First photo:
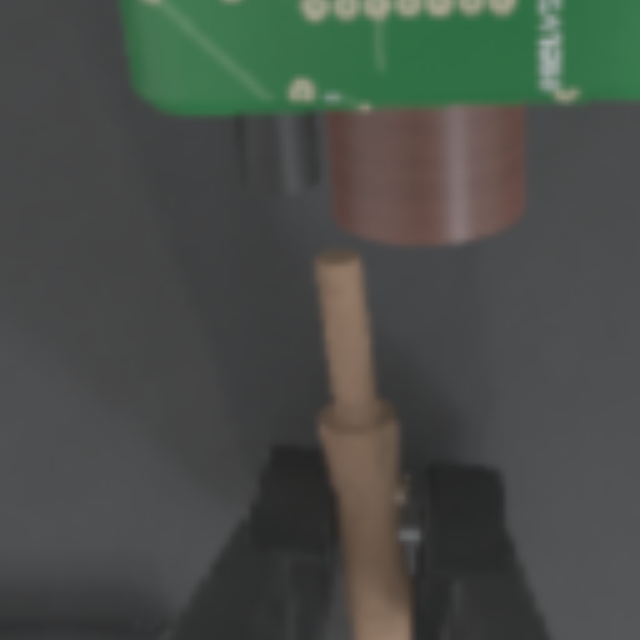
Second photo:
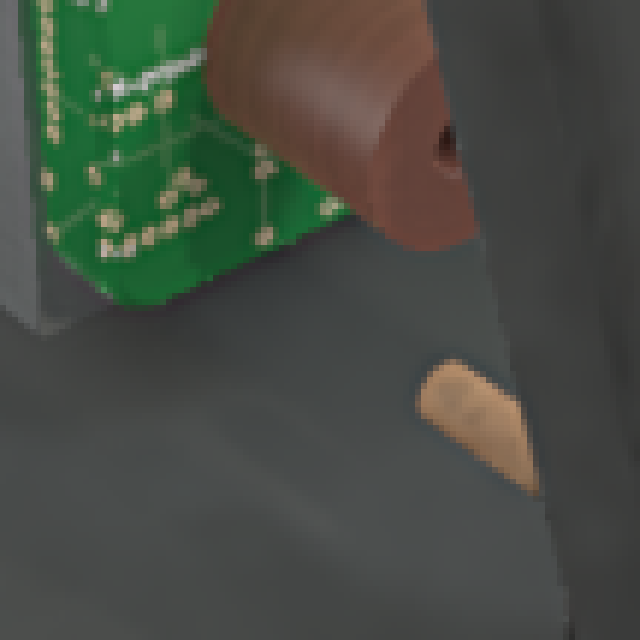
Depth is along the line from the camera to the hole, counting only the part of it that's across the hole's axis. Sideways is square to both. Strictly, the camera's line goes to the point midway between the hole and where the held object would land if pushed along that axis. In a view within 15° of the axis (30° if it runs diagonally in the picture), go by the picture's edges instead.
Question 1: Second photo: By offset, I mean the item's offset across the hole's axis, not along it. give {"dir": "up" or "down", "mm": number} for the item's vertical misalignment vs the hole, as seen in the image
{"dir": "down", "mm": 12.1}
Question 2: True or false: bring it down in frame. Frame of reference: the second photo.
False
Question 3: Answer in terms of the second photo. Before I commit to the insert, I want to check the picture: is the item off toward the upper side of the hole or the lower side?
It's off toward the lower side in the picture.
